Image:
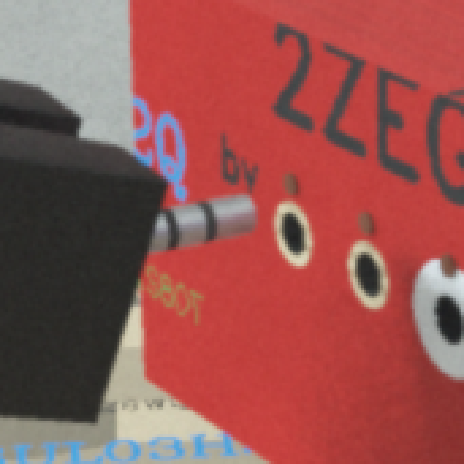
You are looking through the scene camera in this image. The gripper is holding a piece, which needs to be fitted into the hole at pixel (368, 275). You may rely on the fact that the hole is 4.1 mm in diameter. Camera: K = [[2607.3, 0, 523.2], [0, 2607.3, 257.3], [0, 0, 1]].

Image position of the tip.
x=251, y=213
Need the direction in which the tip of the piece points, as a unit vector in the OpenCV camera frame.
[0.81, -0.18, 0.56]
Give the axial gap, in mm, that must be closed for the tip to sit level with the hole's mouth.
10.8 mm
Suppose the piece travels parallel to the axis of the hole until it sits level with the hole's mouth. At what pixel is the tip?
x=357, y=187
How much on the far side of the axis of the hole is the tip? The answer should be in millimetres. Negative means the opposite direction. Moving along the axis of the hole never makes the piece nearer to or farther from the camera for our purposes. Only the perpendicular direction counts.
-1.8
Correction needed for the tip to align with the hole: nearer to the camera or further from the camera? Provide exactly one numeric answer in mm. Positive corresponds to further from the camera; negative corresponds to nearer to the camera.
1.8
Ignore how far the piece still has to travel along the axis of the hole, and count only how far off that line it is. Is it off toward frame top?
Yes
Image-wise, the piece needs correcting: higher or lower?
Lower
